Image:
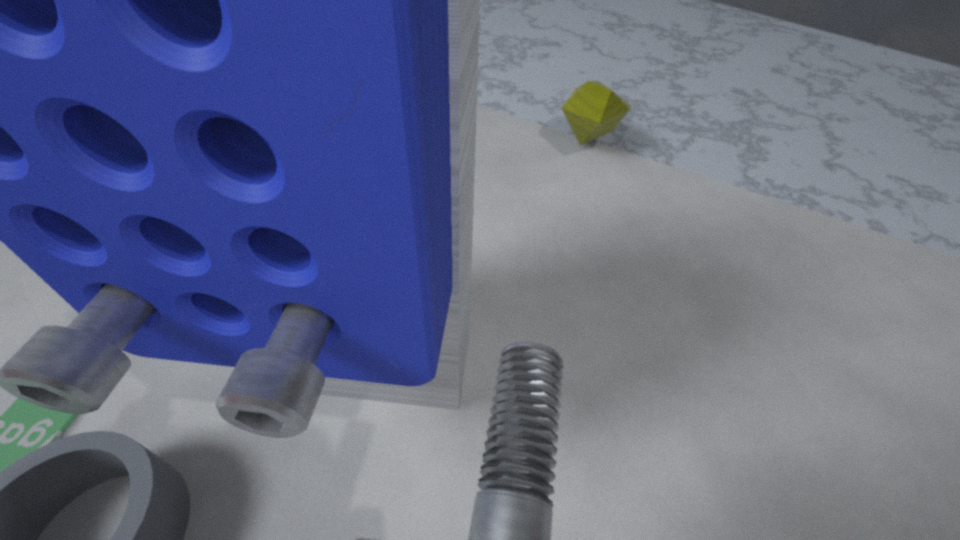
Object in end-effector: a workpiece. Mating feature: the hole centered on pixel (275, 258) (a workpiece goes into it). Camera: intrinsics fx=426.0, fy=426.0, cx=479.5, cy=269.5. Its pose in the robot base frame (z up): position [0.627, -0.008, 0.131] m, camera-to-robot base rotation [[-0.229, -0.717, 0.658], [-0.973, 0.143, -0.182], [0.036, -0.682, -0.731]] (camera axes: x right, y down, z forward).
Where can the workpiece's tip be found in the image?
(531, 357)
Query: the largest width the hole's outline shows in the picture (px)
68 px
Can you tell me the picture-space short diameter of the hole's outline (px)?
37 px
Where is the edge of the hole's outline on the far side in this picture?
(276, 278)
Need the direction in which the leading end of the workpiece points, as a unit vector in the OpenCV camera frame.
[0.19, -0.75, 0.63]
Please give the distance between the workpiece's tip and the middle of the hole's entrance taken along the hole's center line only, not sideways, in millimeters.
9.1 mm
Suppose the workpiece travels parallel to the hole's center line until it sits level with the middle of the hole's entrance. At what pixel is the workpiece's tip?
(532, 300)
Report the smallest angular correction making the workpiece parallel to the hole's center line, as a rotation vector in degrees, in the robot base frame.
[1, 3, 5]
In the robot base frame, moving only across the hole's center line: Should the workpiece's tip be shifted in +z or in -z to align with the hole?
+z
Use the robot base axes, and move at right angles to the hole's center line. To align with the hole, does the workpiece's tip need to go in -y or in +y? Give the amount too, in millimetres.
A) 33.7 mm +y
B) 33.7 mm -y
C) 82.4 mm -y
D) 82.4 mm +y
A
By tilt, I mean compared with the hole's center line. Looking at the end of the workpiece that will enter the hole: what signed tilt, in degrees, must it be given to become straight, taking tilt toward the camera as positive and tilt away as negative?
-4°
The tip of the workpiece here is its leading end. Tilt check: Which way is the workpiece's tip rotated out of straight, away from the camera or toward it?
The tip is rotated 4° toward the camera.
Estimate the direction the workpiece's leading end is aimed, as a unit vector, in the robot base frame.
[0.91, -0.40, 0.06]
